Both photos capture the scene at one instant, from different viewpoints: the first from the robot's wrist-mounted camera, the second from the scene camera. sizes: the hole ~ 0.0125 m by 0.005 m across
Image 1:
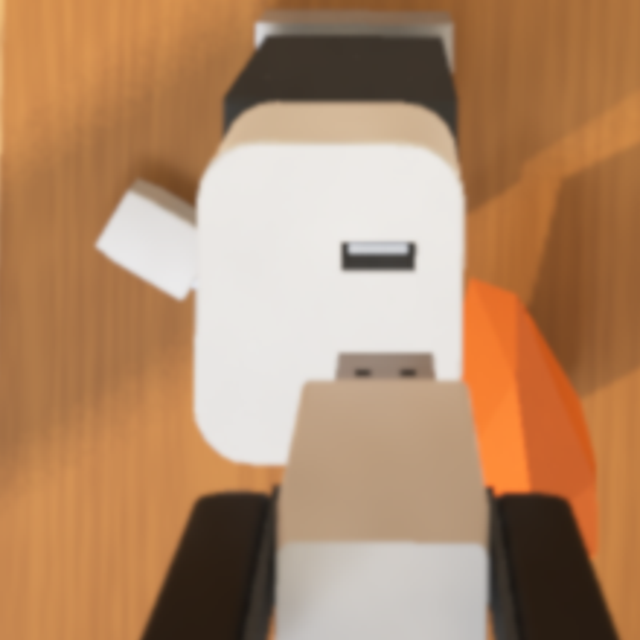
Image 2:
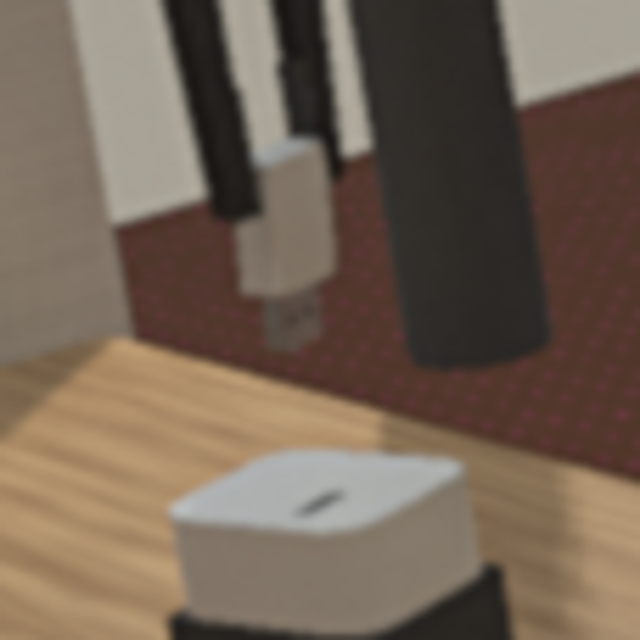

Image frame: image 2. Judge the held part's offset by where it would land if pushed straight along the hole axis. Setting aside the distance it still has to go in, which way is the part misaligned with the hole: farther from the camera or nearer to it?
Nearer
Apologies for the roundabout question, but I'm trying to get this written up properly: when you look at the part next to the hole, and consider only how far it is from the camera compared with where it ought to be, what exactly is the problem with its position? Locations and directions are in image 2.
It's too close to the camera
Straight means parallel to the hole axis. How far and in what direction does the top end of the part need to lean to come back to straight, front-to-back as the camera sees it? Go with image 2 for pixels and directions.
4° away from the camera
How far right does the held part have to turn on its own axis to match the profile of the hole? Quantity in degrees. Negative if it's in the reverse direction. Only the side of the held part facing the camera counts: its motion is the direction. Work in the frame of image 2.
0
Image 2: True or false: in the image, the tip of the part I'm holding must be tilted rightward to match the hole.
True
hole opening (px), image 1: (378, 256)
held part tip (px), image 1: (385, 370)
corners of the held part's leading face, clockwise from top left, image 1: (337, 350), (433, 351), (433, 389), (336, 389)
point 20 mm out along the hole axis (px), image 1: (375, 322)
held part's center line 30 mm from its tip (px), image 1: (382, 531)
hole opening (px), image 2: (320, 503)
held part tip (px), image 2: (294, 340)
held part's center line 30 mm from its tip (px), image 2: (281, 194)
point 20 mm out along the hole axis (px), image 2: (304, 408)
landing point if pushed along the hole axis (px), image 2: (324, 507)
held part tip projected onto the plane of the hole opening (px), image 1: (387, 244)
